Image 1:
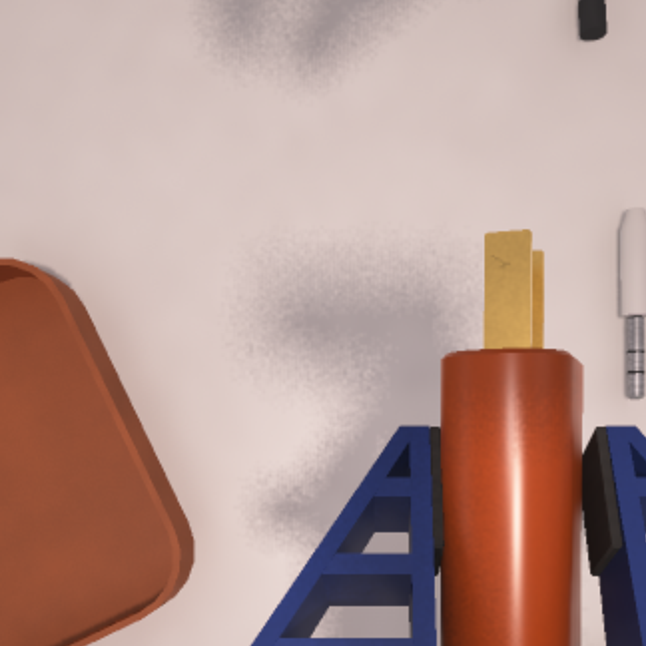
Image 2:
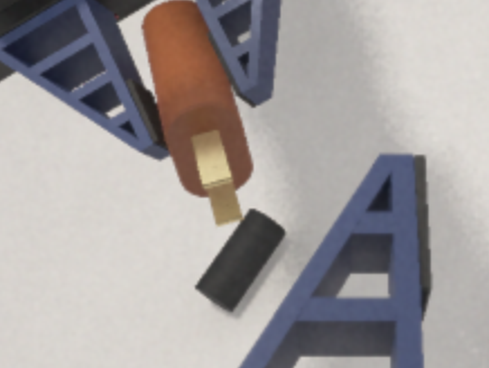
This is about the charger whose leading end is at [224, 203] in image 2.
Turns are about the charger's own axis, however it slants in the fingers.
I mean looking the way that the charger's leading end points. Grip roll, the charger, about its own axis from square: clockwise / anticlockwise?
anticlockwise
